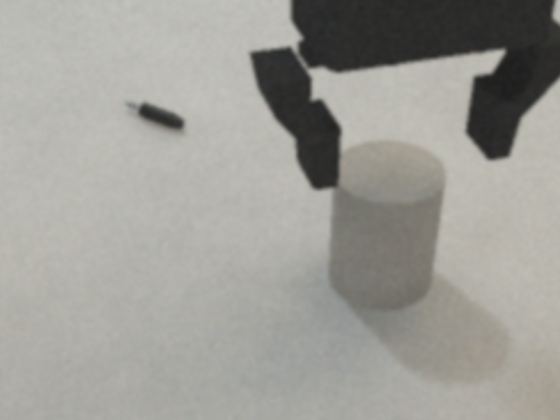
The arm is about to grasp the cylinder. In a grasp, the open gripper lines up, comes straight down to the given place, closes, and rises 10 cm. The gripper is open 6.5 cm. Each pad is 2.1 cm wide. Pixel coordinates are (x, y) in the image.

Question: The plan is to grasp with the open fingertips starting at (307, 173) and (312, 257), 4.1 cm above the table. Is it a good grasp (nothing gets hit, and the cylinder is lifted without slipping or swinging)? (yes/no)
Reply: no
